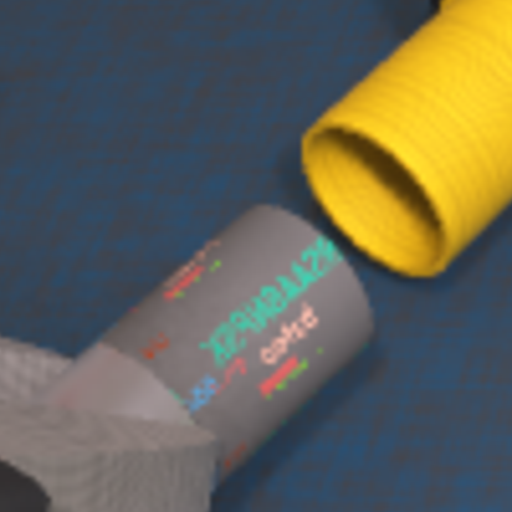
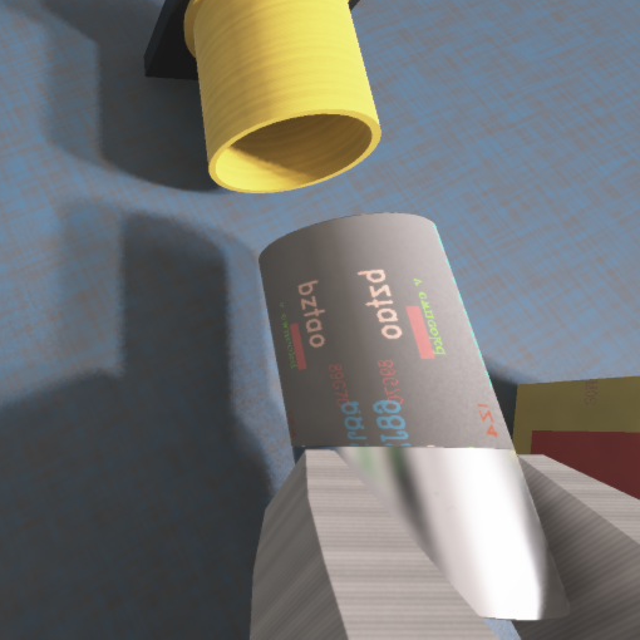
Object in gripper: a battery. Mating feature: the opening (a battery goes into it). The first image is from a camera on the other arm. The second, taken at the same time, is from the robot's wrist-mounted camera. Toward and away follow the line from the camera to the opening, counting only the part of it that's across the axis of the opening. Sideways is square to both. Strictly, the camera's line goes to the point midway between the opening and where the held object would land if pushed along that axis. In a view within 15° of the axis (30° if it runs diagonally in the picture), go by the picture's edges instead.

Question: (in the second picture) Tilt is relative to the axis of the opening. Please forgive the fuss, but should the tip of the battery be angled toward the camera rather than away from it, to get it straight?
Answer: Yes
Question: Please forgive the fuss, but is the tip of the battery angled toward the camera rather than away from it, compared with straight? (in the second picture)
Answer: No
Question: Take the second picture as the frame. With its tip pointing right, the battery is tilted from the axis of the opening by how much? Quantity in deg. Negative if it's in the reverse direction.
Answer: -2
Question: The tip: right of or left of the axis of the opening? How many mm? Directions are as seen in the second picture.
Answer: right, 5.2 mm
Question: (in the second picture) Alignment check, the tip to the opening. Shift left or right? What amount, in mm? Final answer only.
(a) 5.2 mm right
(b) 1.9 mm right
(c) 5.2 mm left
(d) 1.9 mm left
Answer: c
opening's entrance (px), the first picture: (374, 200)
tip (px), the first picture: (306, 279)
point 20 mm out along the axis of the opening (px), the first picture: (286, 285)
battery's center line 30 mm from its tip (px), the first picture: (161, 409)
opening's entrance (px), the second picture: (288, 157)
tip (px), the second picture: (339, 247)
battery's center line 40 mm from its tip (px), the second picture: (406, 505)
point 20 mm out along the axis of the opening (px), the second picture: (306, 254)
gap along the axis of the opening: 19.4 mm
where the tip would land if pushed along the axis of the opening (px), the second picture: (319, 151)
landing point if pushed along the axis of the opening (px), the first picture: (392, 195)
